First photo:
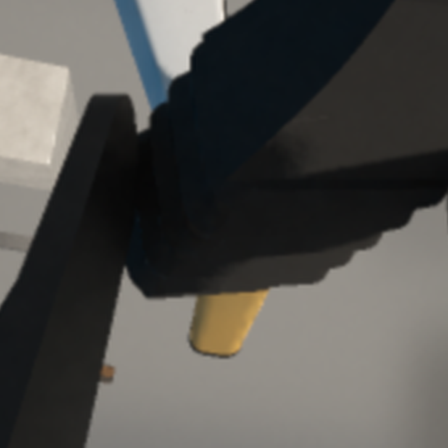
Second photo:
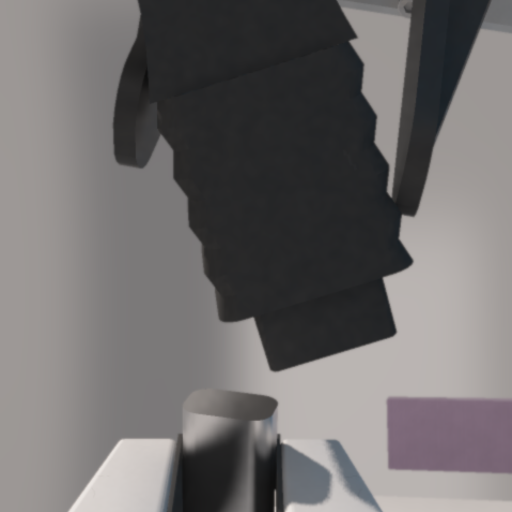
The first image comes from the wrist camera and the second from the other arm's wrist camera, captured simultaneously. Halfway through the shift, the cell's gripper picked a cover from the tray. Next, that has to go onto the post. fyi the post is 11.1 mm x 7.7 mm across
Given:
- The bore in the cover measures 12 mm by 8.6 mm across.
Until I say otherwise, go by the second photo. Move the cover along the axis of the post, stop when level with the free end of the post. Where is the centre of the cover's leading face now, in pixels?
[325, 357]
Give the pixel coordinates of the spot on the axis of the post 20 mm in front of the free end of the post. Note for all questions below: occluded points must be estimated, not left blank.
[233, 243]
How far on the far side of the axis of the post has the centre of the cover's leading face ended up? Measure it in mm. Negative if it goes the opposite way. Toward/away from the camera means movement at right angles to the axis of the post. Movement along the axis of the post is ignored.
16.7
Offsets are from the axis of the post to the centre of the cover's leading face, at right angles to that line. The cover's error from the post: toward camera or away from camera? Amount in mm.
Away from camera, 16.7 mm.
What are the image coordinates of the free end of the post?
[230, 404]
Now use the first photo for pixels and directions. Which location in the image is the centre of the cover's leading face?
[200, 242]
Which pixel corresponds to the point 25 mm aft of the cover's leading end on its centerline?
[282, 164]
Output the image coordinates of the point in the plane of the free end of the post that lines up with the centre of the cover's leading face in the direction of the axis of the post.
[199, 249]
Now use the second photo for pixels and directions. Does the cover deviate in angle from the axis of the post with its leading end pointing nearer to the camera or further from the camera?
further
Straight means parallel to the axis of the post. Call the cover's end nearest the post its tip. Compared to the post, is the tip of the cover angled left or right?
Right.
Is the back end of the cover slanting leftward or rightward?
It slants leftward.
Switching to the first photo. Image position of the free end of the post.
[283, 133]
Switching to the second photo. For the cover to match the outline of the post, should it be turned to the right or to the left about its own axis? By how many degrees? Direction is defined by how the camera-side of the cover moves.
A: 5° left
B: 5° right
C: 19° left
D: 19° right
C
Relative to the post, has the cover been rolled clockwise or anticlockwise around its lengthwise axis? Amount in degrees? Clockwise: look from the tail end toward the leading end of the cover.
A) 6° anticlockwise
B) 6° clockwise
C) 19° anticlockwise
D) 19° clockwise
C
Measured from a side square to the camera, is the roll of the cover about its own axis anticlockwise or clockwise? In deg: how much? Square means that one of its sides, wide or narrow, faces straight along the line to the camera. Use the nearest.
anticlockwise, 3°
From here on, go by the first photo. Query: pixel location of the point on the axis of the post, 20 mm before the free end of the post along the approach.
[305, 67]
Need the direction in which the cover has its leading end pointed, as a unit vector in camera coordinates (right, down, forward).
[-0.43, 0.43, 0.79]
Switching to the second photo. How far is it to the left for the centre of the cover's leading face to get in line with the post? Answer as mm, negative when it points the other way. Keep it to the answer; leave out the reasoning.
12.0
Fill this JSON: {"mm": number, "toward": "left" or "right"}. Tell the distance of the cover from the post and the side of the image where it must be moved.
{"mm": 12.0, "toward": "left"}
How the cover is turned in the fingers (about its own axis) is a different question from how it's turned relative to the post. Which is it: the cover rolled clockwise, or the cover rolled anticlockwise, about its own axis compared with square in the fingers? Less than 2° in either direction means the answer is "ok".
anticlockwise
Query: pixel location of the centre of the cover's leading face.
[326, 336]
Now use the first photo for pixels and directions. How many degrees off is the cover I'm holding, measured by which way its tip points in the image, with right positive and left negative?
-16°
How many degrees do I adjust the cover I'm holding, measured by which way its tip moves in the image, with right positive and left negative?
16°
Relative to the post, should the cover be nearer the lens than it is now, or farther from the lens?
Farther
